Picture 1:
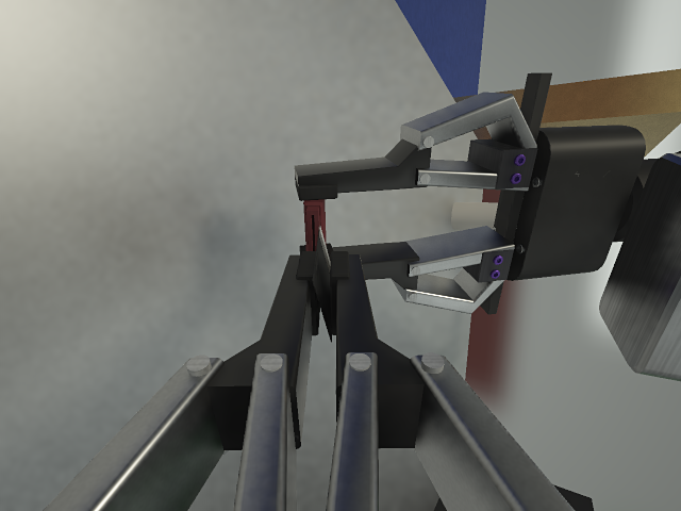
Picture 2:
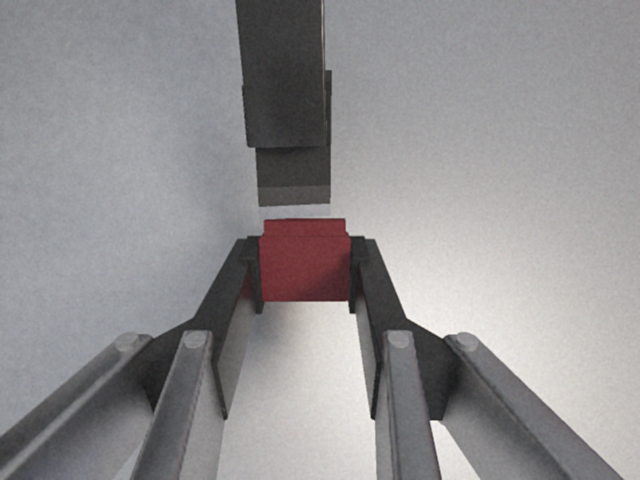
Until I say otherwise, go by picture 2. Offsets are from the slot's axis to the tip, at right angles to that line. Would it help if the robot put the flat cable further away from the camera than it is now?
Yes
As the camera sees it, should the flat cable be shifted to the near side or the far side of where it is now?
the far side
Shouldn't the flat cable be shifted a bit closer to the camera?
No
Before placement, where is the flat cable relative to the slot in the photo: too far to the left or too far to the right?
It's too far to the left.
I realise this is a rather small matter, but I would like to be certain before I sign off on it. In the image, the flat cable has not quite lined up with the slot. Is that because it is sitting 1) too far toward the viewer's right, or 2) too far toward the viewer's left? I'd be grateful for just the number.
2
